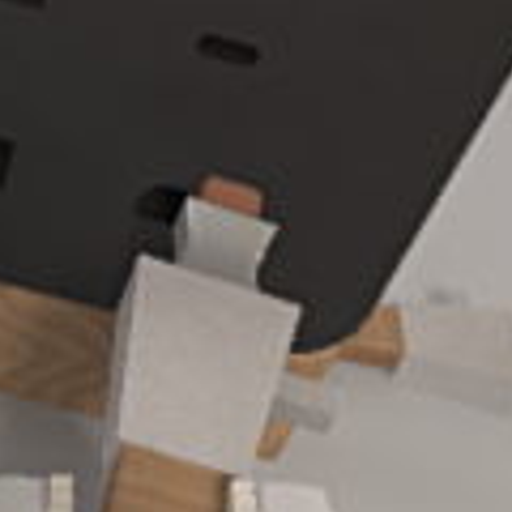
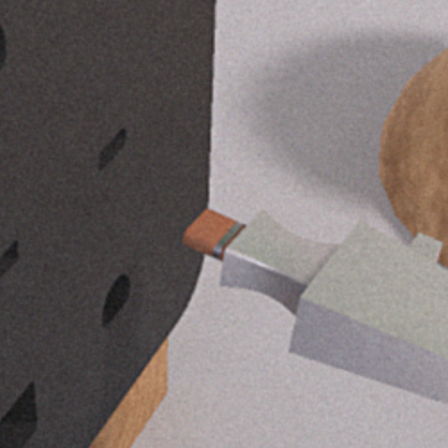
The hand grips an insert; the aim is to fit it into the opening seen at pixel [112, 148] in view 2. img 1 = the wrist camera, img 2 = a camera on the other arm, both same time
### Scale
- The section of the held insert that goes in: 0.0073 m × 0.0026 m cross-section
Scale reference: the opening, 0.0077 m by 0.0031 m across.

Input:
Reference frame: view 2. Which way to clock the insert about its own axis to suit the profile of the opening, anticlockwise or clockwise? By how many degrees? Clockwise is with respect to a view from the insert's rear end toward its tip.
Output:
0°
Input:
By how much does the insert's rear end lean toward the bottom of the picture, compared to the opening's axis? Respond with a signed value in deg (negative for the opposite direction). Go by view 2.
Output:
7
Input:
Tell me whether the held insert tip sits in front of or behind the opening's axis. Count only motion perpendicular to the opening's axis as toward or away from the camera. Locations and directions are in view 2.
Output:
Behind
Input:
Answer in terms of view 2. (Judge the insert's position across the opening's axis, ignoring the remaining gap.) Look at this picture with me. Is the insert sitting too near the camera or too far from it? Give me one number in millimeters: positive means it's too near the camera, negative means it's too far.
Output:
-11.8 mm
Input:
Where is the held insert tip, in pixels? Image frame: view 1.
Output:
[232, 190]
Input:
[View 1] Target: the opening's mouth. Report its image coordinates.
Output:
[228, 51]
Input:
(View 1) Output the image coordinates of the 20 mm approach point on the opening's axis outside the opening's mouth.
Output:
[222, 154]
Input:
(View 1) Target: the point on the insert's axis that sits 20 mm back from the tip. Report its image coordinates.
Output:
[206, 312]
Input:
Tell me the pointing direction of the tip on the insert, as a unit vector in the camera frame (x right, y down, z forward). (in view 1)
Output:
[0.21, -0.72, 0.66]
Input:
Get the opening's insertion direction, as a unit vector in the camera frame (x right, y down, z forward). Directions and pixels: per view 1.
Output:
[0.11, -0.69, 0.72]
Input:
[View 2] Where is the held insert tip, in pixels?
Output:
[195, 226]
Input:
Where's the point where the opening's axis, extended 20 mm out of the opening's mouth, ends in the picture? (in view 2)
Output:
[259, 191]
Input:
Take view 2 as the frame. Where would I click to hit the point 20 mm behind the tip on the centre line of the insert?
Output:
[329, 286]
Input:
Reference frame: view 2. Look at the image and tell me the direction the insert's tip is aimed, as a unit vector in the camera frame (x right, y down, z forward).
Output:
[-0.89, -0.39, 0.22]
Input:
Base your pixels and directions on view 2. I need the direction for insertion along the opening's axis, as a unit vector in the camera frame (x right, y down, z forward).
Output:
[-0.94, -0.28, 0.22]
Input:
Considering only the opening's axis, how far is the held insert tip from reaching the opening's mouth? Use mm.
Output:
9.5 mm
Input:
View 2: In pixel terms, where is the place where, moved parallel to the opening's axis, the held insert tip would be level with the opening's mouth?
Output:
[131, 206]
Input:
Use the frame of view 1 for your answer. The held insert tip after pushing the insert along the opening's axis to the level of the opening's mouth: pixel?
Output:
[234, 143]
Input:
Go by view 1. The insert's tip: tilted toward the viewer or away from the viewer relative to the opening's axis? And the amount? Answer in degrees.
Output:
4° toward
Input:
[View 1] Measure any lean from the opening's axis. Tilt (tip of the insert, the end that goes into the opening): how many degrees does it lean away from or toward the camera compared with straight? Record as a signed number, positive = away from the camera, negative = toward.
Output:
-4°
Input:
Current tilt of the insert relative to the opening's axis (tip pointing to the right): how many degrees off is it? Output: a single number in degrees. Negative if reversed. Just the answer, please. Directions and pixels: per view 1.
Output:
6
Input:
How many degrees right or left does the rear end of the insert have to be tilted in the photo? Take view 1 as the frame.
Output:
6° right.
